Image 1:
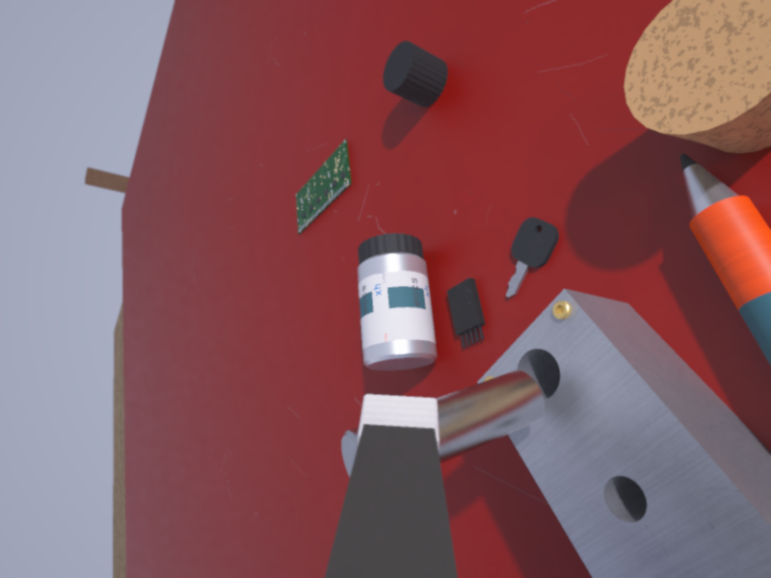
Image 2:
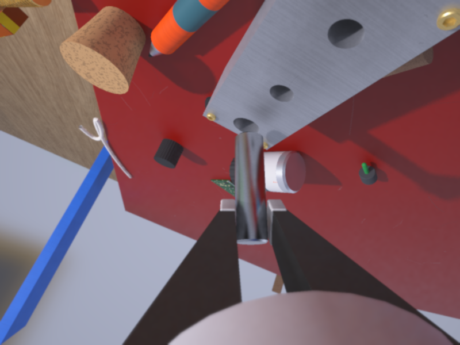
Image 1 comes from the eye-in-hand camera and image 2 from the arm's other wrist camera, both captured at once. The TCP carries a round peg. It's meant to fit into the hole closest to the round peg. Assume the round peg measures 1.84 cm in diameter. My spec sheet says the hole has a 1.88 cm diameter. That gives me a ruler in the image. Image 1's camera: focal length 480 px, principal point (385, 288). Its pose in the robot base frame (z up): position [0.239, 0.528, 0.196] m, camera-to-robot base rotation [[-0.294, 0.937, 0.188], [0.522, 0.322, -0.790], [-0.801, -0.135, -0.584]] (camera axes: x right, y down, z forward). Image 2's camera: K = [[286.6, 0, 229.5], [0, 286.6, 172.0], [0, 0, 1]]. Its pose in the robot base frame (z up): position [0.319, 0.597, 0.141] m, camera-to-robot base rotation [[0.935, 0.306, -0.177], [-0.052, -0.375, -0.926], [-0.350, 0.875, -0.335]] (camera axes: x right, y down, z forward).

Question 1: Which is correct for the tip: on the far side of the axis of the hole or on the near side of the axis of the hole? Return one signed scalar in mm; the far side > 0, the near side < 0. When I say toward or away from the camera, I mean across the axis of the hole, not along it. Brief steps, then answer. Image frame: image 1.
Image 1: tip at (526, 395), hole at (537, 374)
Image 2: tip at (248, 137), hole at (246, 126)
Let g be the gap along the axis, d the offset away from image 1's camera, and s the offset downward in image 1
s ≈ 7.5 mm
In image 1 it looks 3.8 mm out along the axis: 0.59 g + 0.81 d - 0.03 s = 3.8
In image 2 it looks 5.9 mm out along the axis: 0.87 g + 0.39 d - 0.3 s = 5.9
Solving: g = 10.6 mm, d = -2.8 mm
Answer: -2.8

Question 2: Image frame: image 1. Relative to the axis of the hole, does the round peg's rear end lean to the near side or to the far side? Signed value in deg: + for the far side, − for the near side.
+11

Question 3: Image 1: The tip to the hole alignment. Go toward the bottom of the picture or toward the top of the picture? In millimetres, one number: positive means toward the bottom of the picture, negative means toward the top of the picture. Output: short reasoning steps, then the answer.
Tip at (526, 395), hole at (537, 374)
Gap along the axis ≈ 10.5 mm
Pushed straight in, it lands at (544, 395)
Its miss has a component of 21.0 px toward the bottom of the picture
Scale that way ≈ 2.82 px/mm
Offset = 21.0 / 2.82 = 7.4 mm
Answer: -7.4

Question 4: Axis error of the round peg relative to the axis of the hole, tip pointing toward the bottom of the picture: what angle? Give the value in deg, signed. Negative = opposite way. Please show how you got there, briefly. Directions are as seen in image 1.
Tip at (526, 395)
30 mm back along its center line: (456, 423)
If it were straight, that would be at (464, 394)
The difference has a component of 29.5 px toward the bottom of the picture
At about 3.29 px/mm, that's 29.5 / 3.29 = 9.0 mm
Its rear end leans asin(9.0 / 30) = 17° that way, so its tip points toward the top of the picture
Answer: -17
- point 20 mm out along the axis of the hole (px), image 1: (501, 372)
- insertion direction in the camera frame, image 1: [0.80, 0.13, 0.58]
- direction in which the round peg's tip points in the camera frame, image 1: [0.87, -0.19, 0.46]
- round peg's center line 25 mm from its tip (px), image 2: (249, 174)
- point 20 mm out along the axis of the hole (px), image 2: (236, 151)
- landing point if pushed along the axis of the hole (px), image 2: (254, 124)
